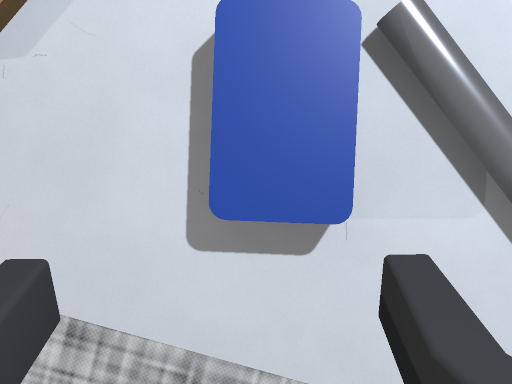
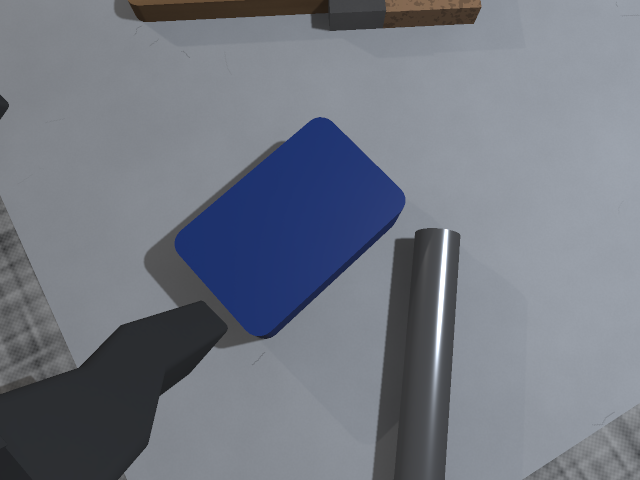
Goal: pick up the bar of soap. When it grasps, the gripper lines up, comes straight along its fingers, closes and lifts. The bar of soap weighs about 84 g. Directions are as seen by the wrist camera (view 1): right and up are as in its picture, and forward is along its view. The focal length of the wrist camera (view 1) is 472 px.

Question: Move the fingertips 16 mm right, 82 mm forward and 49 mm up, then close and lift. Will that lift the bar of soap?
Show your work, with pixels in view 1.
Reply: Open fingertips: [186, 121] and [365, 118]
Their height above the table: 15 mm
Way in: clear.
The fingers overlap it by 12 mm from their tips.
Width at the pads: 53 mm
Once gripped, the pads press on it head-on.
Weight: about 84 g
Center of mass: [283, 114]
The pads can hold that.
Answer: Yes.
